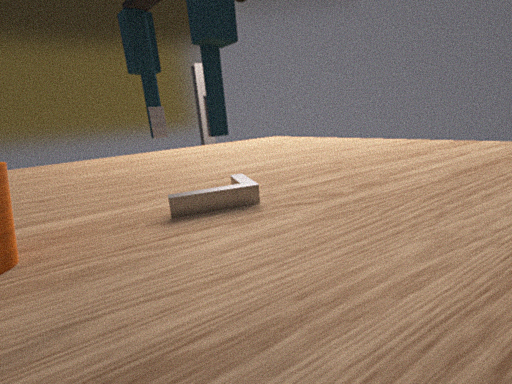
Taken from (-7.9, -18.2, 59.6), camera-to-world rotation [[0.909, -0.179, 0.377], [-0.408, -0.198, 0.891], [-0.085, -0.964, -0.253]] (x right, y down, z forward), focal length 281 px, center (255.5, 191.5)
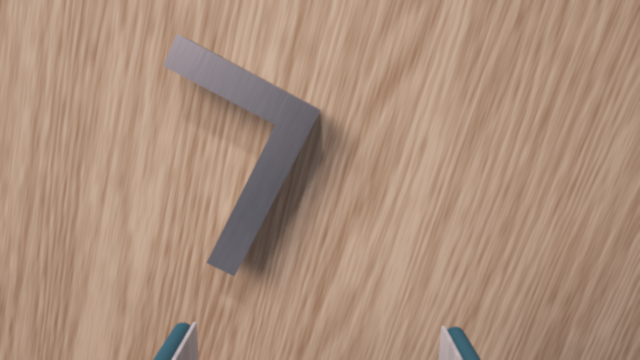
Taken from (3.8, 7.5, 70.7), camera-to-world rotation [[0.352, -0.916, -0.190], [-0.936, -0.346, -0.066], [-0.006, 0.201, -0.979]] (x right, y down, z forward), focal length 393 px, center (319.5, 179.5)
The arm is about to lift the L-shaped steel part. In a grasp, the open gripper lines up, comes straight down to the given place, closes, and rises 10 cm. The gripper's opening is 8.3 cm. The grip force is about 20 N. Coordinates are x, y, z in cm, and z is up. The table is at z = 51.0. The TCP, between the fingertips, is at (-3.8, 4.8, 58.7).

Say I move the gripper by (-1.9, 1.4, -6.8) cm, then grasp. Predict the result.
The fingers miss it, and close on air.

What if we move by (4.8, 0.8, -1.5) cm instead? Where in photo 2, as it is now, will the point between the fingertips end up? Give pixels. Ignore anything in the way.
(345, 194)

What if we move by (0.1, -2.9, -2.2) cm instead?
(387, 328)

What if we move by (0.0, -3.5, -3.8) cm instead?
(394, 314)

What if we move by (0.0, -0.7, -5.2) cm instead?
(333, 279)
